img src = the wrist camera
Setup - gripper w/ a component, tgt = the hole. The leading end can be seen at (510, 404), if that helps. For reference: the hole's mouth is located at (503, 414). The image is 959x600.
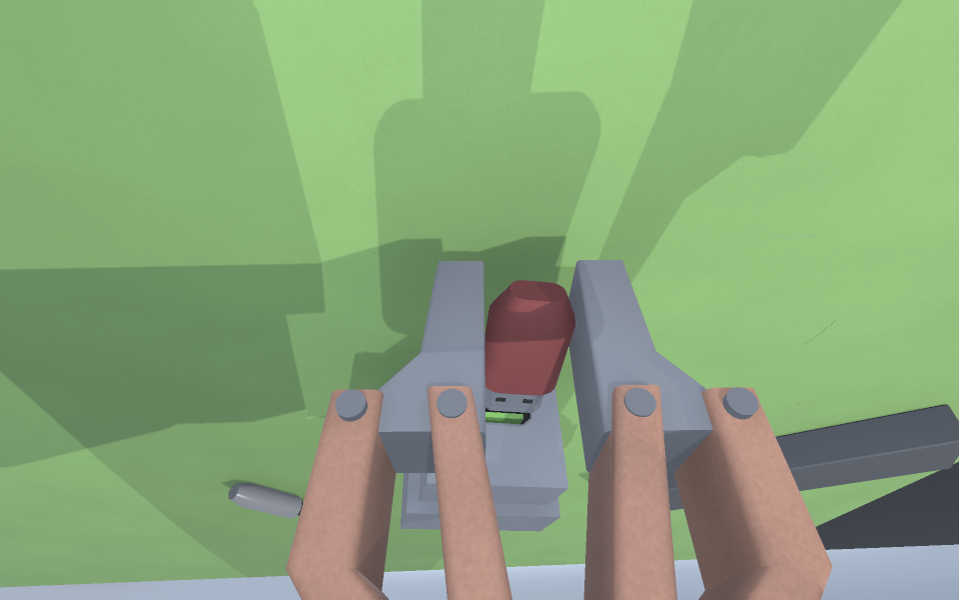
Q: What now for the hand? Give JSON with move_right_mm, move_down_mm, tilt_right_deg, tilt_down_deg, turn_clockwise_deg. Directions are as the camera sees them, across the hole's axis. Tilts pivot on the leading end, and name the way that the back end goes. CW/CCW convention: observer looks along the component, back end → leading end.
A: {"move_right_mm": 1.6, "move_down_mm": -3.2, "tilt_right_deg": 5, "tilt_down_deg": 14, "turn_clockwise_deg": -3}
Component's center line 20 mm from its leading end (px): (525, 343)
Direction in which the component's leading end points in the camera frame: [-0.12, 0.77, 0.63]
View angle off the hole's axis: 28 deg
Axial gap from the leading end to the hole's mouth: 12.3 mm
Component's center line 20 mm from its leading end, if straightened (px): (536, 362)
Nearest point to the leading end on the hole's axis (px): (516, 392)
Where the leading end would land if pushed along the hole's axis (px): (497, 425)
